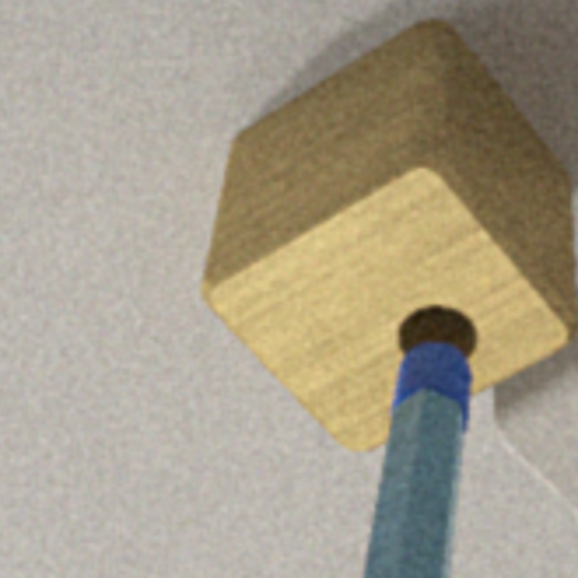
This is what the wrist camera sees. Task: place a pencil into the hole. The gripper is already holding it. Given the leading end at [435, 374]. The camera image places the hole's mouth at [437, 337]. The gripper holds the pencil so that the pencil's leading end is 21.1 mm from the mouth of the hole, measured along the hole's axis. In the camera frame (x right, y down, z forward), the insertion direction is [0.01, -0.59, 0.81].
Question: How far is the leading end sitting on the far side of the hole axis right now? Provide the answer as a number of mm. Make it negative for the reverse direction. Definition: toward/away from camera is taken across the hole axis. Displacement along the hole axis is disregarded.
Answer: -10.2
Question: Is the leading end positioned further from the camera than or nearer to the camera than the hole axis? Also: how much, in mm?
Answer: 10.2 mm nearer
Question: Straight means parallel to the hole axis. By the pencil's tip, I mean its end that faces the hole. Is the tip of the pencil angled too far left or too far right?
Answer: Too far right
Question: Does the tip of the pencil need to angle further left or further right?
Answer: Further left
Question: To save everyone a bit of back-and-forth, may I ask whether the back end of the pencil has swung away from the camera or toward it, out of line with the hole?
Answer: Toward
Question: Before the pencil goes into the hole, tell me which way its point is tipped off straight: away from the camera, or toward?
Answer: Away
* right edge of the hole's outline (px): [478, 339]
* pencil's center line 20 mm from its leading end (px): [425, 443]
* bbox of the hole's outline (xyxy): [396, 305, 478, 370]
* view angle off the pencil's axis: 24.0°
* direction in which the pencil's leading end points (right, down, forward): [0.03, -0.37, 0.93]
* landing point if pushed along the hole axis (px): [440, 276]
